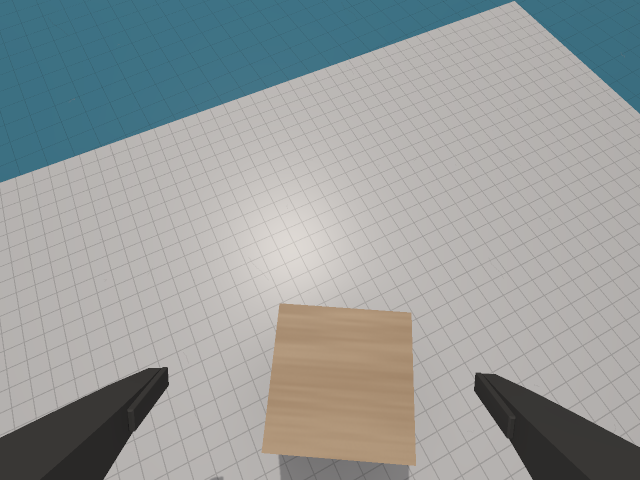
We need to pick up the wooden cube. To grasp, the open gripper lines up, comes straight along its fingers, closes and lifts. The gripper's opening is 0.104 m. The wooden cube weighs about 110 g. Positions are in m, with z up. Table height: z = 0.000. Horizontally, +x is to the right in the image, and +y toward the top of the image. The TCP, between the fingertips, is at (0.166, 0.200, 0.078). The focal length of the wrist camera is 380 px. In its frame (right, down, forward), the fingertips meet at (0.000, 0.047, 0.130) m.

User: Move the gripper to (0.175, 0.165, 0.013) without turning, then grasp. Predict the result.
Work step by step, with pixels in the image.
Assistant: Open fingertips: (226, 470) and (454, 475)
Their height above the table: 0.013 m
Way in: clear.
Between the pads: nothing. They close 0.006 m to the side of it.
Answer: The fingers miss it, and close on air.
